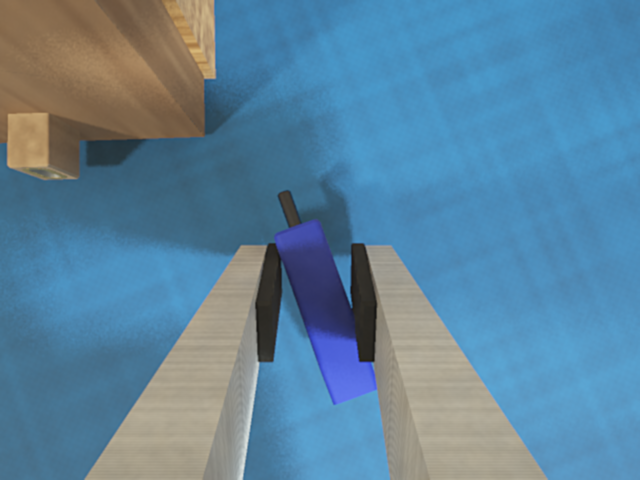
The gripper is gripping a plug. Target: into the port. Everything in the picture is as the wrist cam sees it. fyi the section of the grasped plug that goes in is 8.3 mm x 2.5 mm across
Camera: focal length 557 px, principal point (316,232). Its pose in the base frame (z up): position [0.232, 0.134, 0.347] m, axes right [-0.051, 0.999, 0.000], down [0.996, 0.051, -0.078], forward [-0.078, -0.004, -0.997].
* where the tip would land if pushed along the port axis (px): (283,164)
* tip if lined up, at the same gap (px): (45,204)
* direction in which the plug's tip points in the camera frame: [-0.34, -0.93, 0.16]
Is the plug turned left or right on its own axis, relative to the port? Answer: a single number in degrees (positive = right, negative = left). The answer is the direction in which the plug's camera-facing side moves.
0
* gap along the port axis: 5.8 mm
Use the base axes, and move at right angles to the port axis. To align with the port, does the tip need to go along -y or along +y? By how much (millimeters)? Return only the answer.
-y, 44.1 mm
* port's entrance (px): (45,173)
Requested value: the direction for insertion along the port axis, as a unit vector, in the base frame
[-1.00, -0.08, 0.00]
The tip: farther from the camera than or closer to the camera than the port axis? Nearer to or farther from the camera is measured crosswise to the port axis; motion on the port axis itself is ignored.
closer
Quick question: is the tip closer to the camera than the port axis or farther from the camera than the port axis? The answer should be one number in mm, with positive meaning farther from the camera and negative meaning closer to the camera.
-12.5
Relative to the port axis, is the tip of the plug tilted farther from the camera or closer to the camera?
farther
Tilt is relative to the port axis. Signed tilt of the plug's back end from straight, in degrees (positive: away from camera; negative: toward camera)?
-10°
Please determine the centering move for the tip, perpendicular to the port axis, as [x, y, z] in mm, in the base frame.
[3.7, -44.1, -1.0]
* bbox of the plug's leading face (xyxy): [277, 189, 292, 202]
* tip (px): (284,196)
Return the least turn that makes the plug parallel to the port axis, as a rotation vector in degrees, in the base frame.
[0, 5, -18]
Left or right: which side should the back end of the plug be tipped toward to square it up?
Left
